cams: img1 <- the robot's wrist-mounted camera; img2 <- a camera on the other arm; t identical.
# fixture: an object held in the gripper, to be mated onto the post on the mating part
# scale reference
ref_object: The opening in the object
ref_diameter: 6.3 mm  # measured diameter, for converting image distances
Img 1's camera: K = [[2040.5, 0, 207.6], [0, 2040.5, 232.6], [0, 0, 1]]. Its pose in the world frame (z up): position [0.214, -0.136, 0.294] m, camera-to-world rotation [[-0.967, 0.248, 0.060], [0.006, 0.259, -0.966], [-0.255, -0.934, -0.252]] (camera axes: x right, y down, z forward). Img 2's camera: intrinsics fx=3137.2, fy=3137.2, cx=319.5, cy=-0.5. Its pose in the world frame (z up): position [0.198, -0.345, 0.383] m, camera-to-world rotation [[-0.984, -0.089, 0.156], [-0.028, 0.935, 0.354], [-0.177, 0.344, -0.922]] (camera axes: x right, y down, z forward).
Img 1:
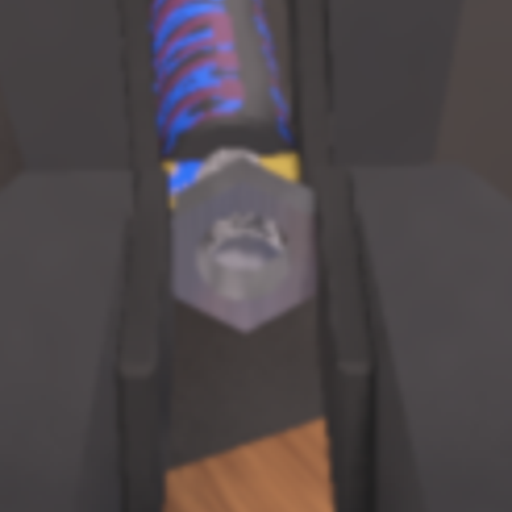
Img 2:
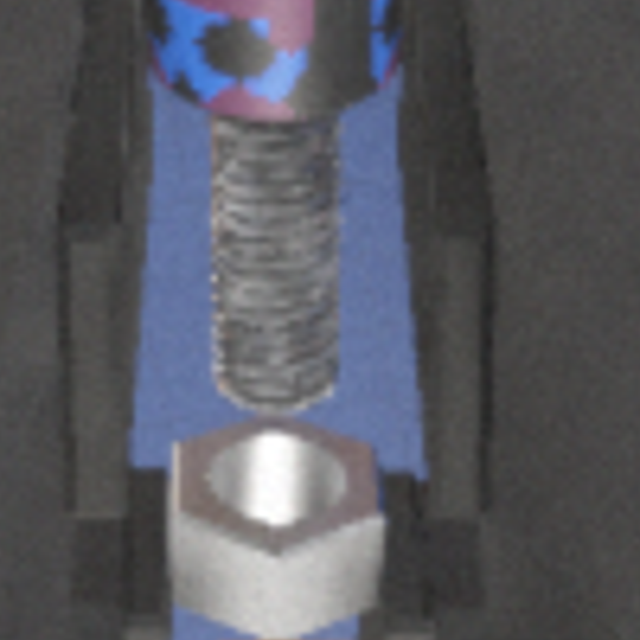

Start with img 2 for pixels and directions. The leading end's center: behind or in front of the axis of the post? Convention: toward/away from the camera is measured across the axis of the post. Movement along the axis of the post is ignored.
In front
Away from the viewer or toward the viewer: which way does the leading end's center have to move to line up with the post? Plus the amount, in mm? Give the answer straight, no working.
Away, 4.2 mm
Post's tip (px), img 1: (244, 268)
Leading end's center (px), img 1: (243, 227)
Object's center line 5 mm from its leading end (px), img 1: (244, 256)
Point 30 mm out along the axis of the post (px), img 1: (274, 478)
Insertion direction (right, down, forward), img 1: [-0.04, -0.39, 0.92]
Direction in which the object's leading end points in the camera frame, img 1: [0.01, -0.39, 0.92]
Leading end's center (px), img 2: (278, 477)
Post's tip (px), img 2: (276, 378)
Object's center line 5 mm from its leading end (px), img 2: (272, 563)
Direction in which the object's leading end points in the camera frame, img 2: [0.05, -0.88, -0.48]
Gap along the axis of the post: 2.5 mm
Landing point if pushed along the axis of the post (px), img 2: (277, 433)
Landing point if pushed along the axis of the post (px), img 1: (241, 214)
